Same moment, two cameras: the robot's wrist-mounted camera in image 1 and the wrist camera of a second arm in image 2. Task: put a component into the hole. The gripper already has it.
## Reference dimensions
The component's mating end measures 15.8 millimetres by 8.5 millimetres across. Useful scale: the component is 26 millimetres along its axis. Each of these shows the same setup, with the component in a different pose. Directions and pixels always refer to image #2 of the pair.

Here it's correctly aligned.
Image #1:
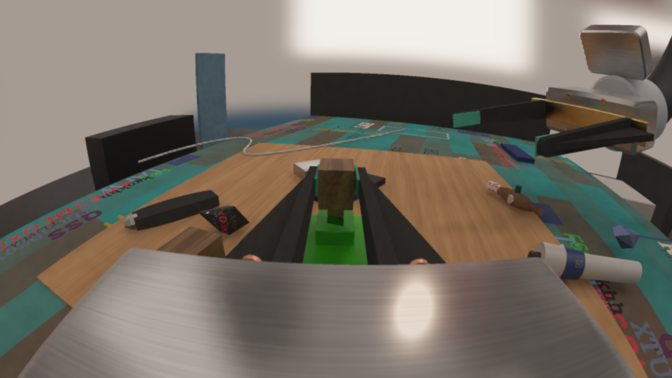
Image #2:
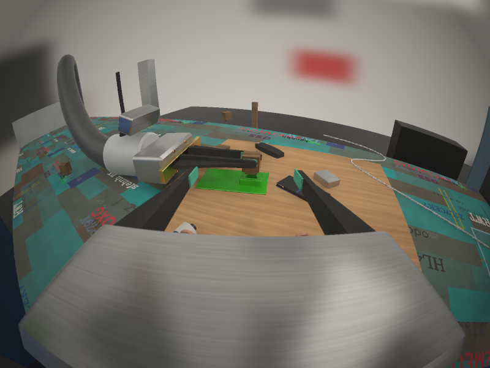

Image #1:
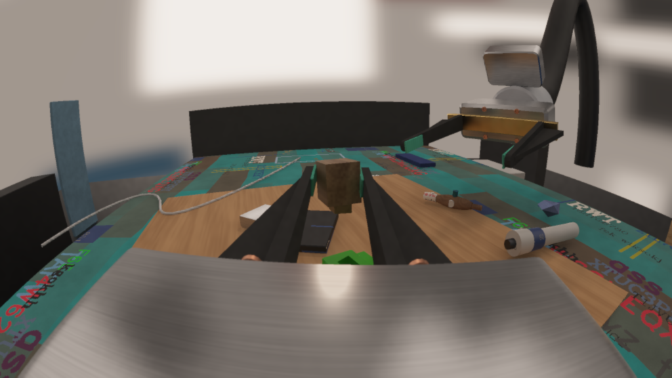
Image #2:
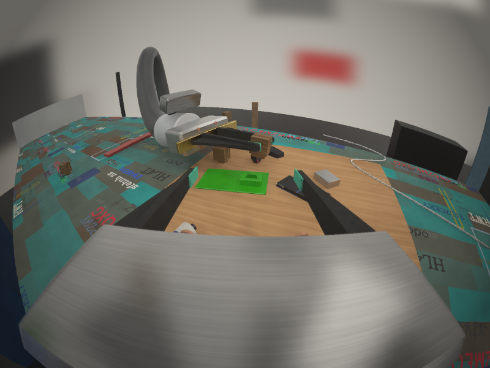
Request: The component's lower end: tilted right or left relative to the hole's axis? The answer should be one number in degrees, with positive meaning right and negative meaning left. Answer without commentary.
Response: -5

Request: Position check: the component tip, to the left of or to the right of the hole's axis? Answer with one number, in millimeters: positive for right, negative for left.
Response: 9
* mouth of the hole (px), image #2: (251, 176)
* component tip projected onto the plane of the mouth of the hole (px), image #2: (258, 176)
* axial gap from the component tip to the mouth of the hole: 28 mm
